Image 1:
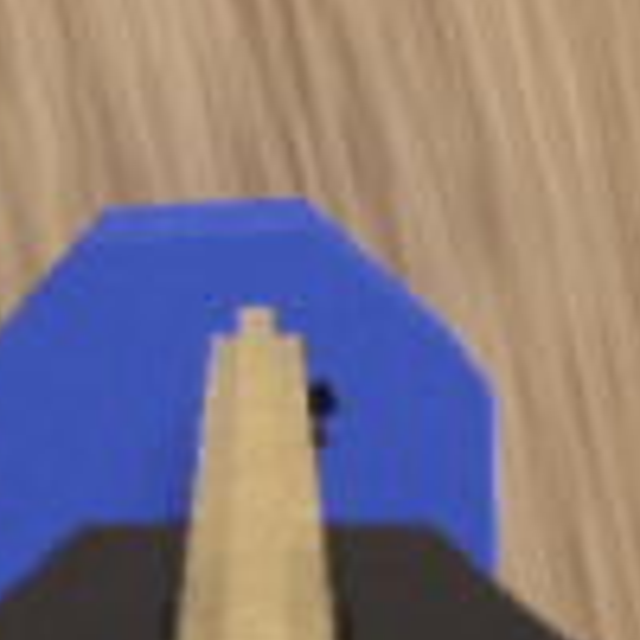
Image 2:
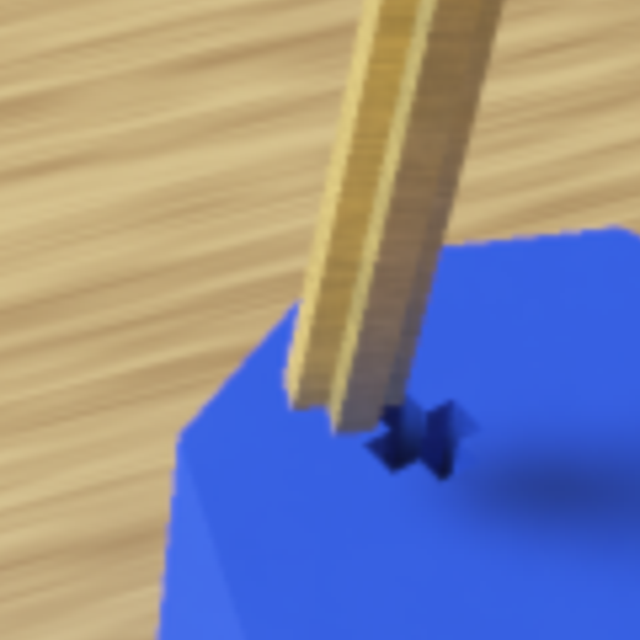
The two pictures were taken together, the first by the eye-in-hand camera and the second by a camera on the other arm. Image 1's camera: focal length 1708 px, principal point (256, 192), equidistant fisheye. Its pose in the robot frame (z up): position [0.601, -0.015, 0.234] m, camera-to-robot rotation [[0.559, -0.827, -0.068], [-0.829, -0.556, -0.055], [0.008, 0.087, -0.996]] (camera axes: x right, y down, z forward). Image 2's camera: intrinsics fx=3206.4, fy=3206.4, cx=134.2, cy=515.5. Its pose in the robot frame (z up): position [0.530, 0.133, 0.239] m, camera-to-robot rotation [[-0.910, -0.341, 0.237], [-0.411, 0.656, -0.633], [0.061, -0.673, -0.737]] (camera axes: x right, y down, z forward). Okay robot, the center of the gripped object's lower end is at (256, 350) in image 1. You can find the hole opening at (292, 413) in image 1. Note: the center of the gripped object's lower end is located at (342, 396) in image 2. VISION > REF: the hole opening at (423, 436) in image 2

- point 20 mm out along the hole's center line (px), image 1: (299, 459)
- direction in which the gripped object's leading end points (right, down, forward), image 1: [0.00, -0.14, 0.99]
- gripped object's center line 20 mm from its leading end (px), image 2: (387, 200)
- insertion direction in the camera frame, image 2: [-0.06, 0.67, 0.74]
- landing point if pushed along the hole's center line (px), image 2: (329, 481)
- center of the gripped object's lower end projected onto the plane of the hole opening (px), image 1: (255, 333)

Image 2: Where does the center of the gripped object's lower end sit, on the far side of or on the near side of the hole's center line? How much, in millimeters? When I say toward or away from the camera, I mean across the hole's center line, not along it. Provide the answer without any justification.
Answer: near side, 6.6 mm

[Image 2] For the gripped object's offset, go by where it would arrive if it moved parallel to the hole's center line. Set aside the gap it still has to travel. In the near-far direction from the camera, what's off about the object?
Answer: It's too near the camera.

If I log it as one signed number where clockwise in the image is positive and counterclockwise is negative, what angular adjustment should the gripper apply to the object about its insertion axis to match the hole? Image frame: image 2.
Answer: -26°

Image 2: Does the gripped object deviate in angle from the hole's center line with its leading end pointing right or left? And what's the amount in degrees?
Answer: left, 3°

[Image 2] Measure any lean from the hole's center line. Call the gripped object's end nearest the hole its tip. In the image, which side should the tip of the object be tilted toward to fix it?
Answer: Right
